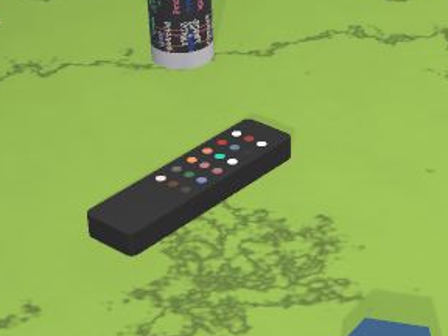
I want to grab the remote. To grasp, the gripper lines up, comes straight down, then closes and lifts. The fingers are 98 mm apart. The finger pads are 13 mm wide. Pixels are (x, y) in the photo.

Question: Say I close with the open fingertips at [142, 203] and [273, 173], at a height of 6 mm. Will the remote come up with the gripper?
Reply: No.
